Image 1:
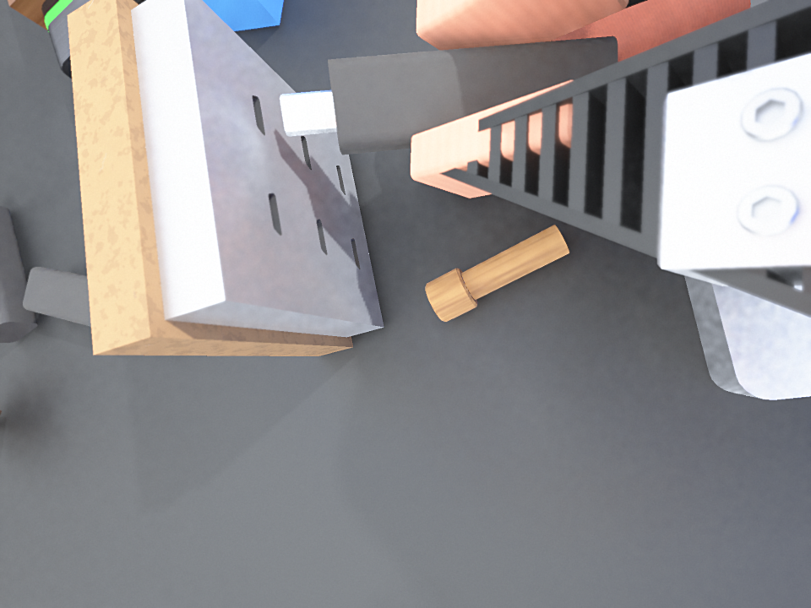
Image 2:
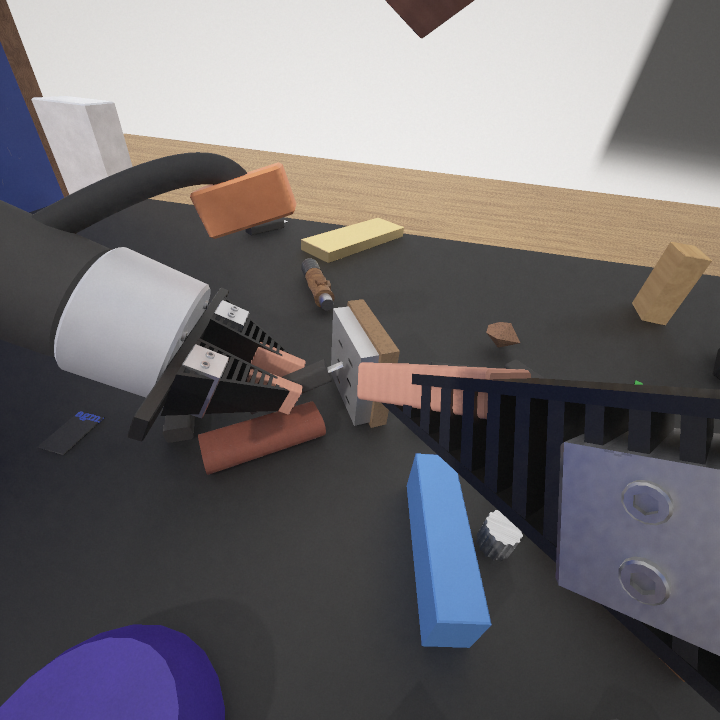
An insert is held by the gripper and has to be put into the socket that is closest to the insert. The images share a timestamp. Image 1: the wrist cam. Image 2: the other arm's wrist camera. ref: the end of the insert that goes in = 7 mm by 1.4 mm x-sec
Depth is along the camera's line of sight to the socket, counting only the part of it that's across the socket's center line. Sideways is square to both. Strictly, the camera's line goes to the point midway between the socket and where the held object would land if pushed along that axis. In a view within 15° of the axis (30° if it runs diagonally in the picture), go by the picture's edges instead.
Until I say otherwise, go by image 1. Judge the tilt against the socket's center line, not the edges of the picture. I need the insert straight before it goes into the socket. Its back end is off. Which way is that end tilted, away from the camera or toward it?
Away from the camera.
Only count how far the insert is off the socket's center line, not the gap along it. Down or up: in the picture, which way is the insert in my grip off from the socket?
down
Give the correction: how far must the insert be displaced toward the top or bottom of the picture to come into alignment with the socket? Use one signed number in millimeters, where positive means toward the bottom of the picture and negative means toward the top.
-2 mm
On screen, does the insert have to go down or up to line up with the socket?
Up
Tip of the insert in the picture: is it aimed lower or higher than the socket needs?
higher
